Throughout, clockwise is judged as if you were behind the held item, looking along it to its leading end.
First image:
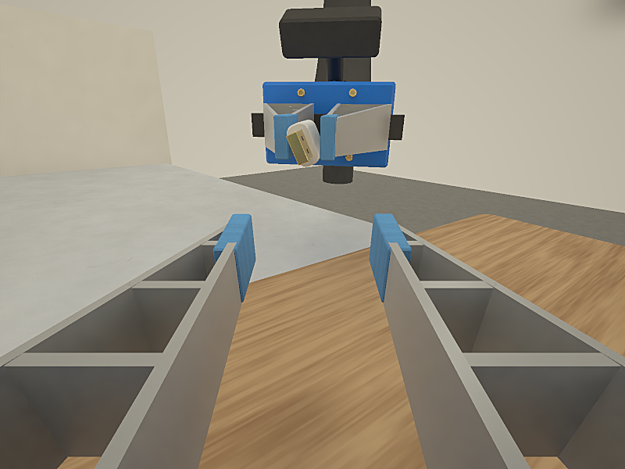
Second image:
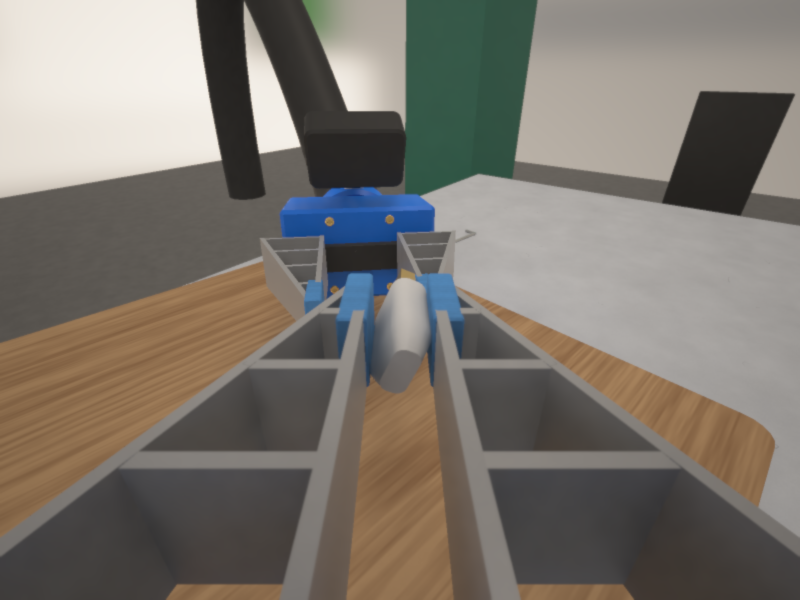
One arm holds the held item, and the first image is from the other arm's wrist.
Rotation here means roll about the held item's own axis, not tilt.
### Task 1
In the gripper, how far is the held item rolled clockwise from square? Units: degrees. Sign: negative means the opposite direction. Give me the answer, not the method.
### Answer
+24
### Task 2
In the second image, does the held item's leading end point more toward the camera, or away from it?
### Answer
away
